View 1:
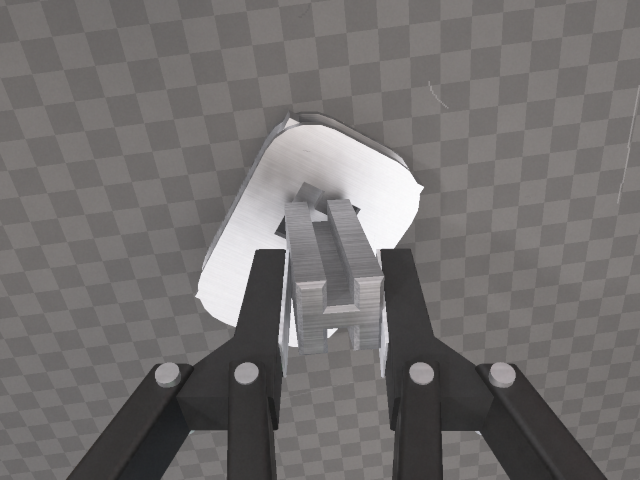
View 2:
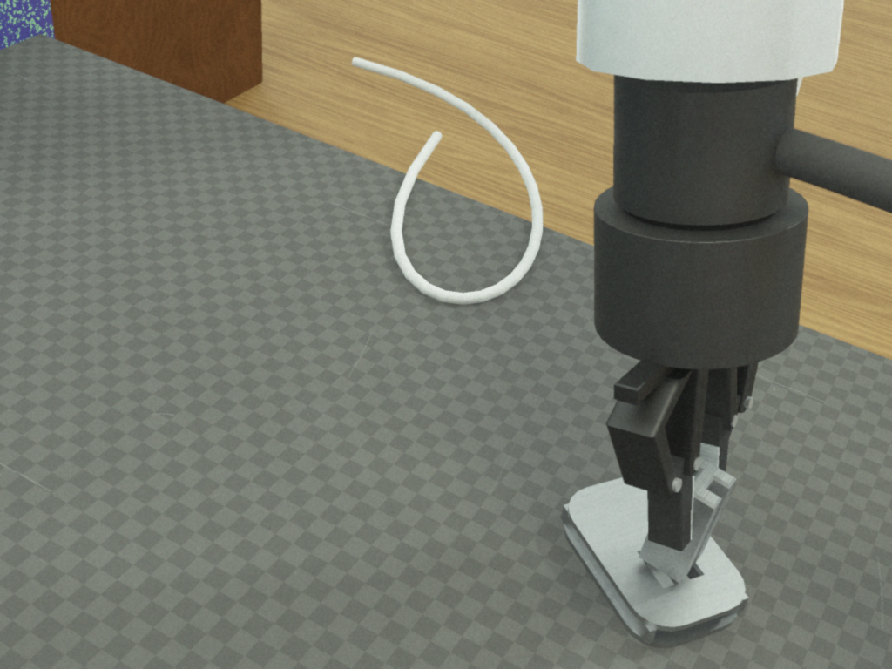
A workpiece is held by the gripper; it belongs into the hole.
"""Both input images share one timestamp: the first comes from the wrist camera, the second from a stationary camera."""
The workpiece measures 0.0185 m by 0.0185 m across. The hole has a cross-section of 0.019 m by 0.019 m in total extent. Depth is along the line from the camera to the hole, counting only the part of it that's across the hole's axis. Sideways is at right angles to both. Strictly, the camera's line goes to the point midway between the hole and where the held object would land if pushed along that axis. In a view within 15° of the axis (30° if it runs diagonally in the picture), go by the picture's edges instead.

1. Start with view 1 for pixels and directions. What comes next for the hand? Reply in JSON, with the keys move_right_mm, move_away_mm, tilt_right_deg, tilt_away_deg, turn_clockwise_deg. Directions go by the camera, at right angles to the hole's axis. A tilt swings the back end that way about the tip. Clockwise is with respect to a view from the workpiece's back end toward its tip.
{"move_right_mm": 0.3, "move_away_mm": -1.1, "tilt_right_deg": -3, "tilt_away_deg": 4, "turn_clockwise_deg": 30}
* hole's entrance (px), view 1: [317, 221]
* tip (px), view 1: [317, 229]
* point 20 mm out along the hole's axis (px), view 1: [322, 256]
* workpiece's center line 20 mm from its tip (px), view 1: [325, 260]
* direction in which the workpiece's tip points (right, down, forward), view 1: [-0.11, -0.42, 0.90]
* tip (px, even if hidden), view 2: [669, 556]
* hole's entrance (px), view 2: [670, 563]
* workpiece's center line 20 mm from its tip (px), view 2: [683, 525]
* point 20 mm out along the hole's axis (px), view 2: [681, 528]
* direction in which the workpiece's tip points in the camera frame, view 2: [-0.12, 0.73, 0.67]
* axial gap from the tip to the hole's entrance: 2.7 mm
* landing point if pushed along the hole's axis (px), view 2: [668, 561]
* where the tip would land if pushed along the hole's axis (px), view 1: [316, 224]

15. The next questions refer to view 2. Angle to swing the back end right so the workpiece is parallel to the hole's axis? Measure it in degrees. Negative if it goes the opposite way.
-3.3

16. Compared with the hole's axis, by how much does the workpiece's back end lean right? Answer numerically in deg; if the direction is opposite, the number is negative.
3.3

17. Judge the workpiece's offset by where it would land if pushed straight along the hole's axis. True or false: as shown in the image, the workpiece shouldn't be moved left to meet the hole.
True
